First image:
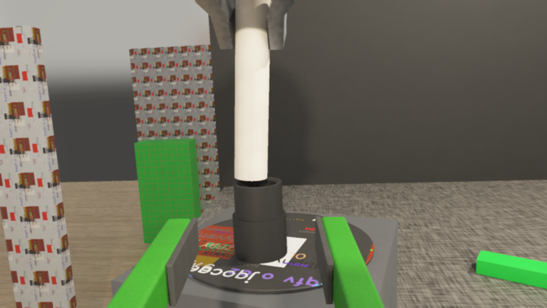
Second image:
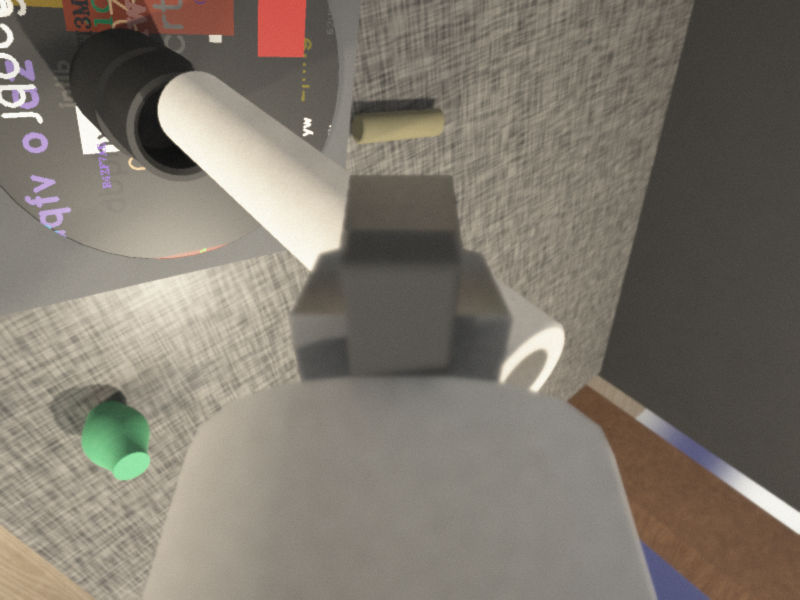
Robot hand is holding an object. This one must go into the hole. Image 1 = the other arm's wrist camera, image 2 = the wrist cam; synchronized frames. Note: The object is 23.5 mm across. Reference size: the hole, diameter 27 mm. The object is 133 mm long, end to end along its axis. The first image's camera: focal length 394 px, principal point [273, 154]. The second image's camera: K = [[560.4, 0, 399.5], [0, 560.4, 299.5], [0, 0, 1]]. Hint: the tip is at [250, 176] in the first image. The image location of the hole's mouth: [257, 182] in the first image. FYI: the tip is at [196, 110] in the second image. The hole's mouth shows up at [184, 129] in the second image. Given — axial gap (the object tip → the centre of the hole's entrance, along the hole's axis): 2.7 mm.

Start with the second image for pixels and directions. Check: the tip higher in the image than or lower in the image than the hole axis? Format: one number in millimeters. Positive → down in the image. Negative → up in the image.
-5.8

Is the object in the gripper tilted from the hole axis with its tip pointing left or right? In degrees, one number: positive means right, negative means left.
0

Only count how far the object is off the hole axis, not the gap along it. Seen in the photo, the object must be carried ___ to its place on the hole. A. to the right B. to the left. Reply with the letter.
B

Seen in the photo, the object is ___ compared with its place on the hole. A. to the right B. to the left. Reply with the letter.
A

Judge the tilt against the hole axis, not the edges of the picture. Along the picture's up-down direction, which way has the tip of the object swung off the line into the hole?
Upward
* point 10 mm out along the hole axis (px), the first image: [256, 168]
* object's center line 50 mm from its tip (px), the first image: [251, 107]
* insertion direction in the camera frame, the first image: [0.04, 0.99, 0.16]
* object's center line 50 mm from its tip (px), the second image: [280, 179]
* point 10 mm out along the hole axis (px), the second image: [197, 139]
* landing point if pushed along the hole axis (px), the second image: [192, 107]
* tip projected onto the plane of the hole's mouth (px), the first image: [251, 180]

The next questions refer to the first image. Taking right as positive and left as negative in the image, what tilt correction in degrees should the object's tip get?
4°
